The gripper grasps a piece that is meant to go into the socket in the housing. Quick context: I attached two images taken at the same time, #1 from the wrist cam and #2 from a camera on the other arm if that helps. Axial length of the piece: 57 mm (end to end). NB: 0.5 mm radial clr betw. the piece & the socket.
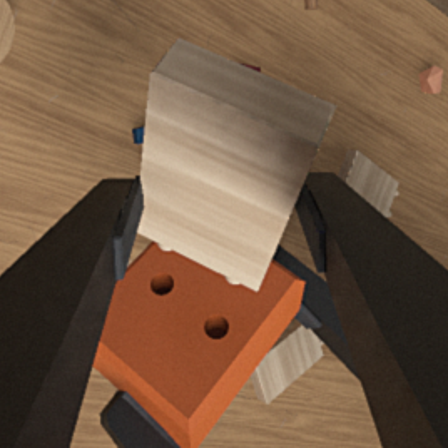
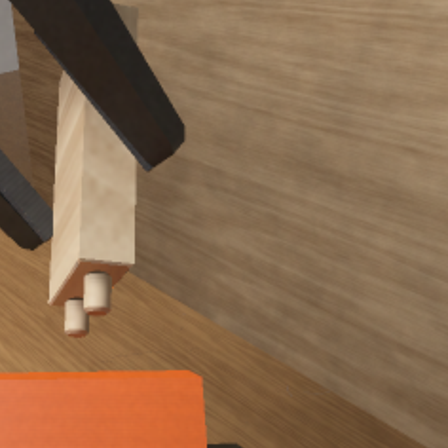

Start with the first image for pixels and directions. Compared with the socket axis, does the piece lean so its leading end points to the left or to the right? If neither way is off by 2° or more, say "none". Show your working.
Leading end at (200,258)
50 mm back along its center line: (237,116)
If it were straight, that would be at (197,103)
The difference has a component of 39.0 px to the right
At about 6.17 px/mm, that's 39.0 / 6.17 = 6.3 mm
Its rear end leans asin(6.3 / 50) = 7° that way, so its leading end points to the left
So: left

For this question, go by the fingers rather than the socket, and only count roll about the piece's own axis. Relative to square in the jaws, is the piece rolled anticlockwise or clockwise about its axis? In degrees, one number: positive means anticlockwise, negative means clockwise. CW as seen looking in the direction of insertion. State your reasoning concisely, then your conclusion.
Across its leading end, its midline runs from (158,237) to (244,279)
Square in the fingers, that would run from (152,256) to (247,260)
So it's rolled about 26° clockwise
So: -26

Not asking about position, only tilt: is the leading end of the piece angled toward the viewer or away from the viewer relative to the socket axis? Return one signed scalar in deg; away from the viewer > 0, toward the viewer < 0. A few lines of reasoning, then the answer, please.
Leading end at (200,258)
50 mm back along its center line: (237,116)
If it were straight, that would be at (197,103)
The difference has a component of 12.9 px toward the viewer
At about 4.66 px/mm, that's 12.9 / 4.66 = 2.8 mm
Its rear end leans asin(2.8 / 50) = 3° that way, so its leading end points away from the viewer
So: 3

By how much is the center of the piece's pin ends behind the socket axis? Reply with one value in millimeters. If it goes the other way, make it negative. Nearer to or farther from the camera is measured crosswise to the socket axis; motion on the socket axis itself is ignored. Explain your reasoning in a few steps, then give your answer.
The first image: leading end at (200,258), socket at (188,305)
The second image: leading end at (86,325), socket at (59,401)
Let g be the gap along the axis, d the offset away from the first image's camera, and s the offset to the right in the first image
s ≈ 3.0 mm
In the first image it looks 9.2 mm out along the axis: 0.43 g + 0.9 d - 0.02 s = 9.2
In the second image it looks 13.4 mm out along the axis: 0.96 g - 0.18 d + 0.22 s = 13.4
Solving: g = 14.0 mm, d = 3.6 mm
So: 3.6

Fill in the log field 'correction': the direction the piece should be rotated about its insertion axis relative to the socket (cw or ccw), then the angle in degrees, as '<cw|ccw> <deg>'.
cw 14

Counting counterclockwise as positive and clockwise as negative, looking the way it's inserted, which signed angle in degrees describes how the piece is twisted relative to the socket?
14°

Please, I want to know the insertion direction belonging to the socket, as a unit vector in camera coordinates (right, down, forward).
[-0.02, 0.71, 0.70]

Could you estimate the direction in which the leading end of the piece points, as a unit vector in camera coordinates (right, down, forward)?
[-0.15, 0.67, 0.72]

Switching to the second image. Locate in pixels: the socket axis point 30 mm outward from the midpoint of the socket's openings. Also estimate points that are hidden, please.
(60,245)

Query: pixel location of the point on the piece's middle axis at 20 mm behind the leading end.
(89,220)

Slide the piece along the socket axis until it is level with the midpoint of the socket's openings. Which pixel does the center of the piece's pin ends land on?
(86,401)

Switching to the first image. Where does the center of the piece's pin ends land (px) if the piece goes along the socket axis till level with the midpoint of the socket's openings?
(201,289)

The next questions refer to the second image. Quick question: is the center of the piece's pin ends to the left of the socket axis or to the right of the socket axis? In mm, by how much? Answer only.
4.7 mm right

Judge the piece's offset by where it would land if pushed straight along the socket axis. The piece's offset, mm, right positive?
4.7 mm
